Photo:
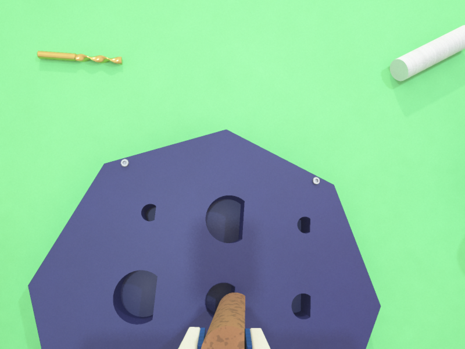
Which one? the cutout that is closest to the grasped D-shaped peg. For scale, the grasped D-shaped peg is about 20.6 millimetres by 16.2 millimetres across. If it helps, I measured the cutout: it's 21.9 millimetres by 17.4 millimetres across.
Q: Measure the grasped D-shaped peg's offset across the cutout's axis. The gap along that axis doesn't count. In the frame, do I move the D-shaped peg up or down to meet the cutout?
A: up
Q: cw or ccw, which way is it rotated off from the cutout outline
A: ccw
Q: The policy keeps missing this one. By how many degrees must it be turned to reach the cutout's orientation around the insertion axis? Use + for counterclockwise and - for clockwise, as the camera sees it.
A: -3°
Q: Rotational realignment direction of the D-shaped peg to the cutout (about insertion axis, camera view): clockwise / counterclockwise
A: clockwise
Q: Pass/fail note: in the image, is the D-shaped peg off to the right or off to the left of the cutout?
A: Off to the right
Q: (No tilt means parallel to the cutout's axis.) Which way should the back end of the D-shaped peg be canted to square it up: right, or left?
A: It should be canted right.
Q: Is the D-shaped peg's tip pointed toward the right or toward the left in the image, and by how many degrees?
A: Toward the right, 9°
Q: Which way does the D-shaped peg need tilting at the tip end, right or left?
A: Left
